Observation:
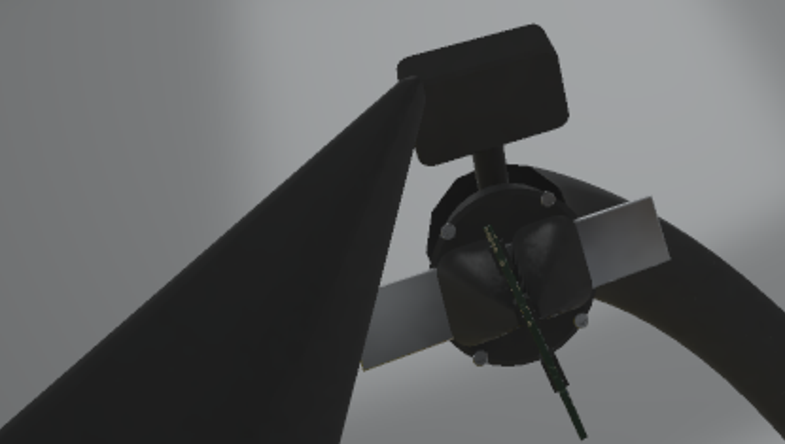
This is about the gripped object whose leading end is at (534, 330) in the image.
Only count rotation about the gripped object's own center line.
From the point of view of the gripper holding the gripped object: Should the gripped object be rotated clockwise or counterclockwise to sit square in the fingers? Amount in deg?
10° counterclockwise
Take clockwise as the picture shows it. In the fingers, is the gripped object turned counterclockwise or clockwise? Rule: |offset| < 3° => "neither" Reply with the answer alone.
counterclockwise
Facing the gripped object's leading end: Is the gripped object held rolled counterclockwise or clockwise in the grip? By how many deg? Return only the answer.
10° counterclockwise
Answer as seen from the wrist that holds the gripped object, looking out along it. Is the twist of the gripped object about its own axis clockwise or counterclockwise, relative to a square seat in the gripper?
clockwise
